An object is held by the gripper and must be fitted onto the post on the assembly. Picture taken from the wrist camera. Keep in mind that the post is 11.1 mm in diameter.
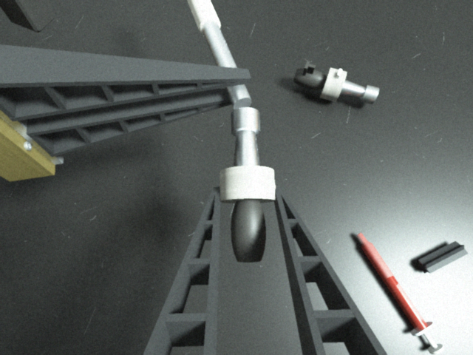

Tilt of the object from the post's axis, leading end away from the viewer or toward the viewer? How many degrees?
8 degrees toward
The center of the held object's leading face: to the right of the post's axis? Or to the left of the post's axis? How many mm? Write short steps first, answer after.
Leading end at (245, 113), post at (242, 104)
Gap along the axis ≈ 5.3 mm
Pushed straight on, it lands at (242, 106)
Its miss has a component of 1.0 px to the left
Scale that way ≈ 1.76 px/mm
Offset = 1.0 / 1.76 = 0.6 mm
Final answer: 0.6 mm left
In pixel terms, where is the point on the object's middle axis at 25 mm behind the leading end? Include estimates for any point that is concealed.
(246, 155)
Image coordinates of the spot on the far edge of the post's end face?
(244, 109)
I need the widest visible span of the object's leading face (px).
29
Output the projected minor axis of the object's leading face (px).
12
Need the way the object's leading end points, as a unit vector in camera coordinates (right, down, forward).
[-0.02, -0.98, 0.18]
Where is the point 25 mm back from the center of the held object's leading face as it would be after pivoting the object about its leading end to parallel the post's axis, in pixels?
(260, 150)
